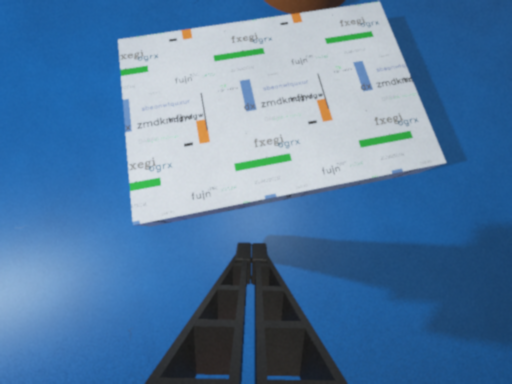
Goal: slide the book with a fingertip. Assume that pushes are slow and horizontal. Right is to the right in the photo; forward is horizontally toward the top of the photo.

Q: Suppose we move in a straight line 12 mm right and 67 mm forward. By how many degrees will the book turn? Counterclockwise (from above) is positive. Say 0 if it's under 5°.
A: 0
